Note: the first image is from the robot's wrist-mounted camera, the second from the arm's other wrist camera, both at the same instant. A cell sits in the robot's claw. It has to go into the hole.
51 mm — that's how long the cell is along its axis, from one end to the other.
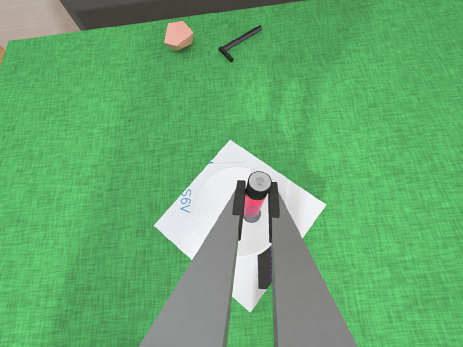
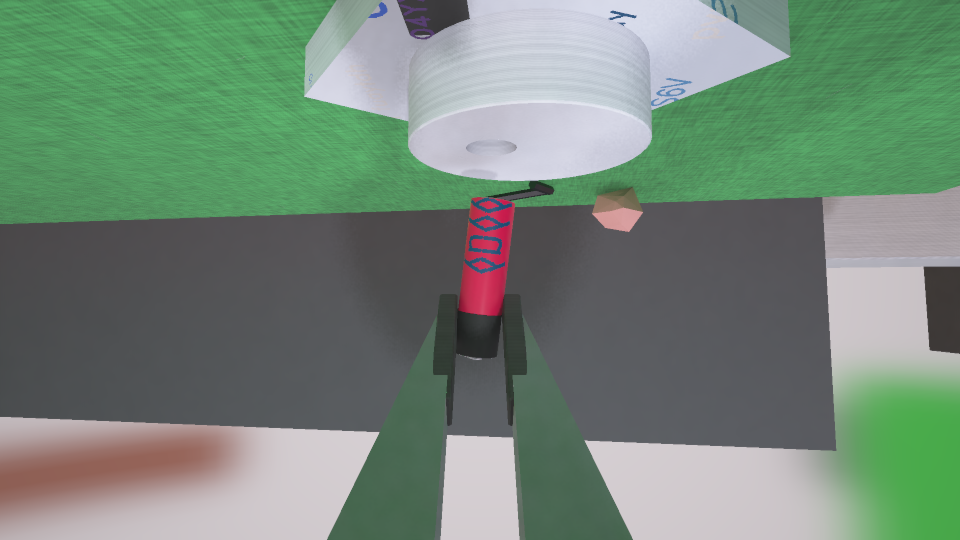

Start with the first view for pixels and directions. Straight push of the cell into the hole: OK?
No. Swing the cell's rear end 7 degrees to the left and 5 degrees toward the bottom of the picture, pivoting on its tip. Then slide it straight in.

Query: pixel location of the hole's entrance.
x=251, y=212

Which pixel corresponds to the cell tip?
x=250, y=208

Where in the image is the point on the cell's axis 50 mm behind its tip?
x=259, y=181

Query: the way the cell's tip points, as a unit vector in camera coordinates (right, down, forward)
[-0.05, 0.45, 0.89]

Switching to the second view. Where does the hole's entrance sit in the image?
x=491, y=148

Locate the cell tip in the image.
x=493, y=200

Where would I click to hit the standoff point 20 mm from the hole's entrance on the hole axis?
x=491, y=208

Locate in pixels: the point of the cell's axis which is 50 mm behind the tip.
x=475, y=354

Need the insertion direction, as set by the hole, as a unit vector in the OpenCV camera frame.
[0.00, -1.00, 0.08]

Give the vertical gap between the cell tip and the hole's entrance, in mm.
17 mm

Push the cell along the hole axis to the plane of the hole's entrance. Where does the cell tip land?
x=493, y=147

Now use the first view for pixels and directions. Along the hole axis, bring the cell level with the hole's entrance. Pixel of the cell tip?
x=250, y=213
